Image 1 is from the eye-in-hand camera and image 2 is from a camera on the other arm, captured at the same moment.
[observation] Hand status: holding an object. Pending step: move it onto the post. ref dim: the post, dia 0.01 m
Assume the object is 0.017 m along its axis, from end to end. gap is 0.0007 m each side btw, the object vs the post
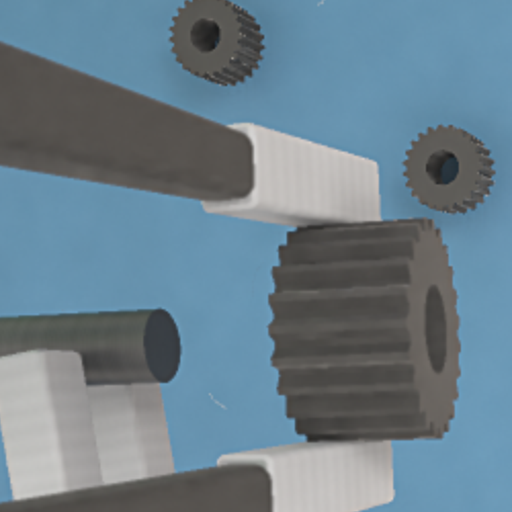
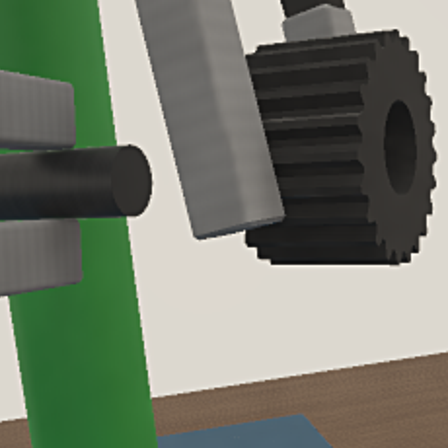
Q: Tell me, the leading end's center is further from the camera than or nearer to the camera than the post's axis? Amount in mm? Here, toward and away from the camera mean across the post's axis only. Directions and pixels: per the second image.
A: 0 mm

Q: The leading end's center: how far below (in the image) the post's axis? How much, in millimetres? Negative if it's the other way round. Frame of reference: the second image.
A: -2

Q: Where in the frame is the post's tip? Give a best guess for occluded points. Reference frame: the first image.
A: [162, 345]

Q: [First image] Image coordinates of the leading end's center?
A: [310, 335]

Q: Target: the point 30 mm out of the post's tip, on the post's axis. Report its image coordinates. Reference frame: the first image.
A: [378, 336]

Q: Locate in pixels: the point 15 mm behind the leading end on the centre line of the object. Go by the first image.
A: [424, 329]

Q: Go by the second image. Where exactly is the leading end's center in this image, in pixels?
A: [274, 155]

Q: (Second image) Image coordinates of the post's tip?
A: [132, 180]

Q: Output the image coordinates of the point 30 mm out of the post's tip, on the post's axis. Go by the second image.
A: [334, 170]

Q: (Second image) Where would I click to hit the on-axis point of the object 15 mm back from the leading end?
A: [388, 148]

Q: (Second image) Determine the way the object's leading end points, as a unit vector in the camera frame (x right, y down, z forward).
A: [-0.86, 0.01, 0.51]

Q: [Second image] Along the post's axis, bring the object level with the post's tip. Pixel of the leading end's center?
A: [132, 163]

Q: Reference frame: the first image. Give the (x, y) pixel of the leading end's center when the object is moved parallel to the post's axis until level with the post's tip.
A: [153, 342]
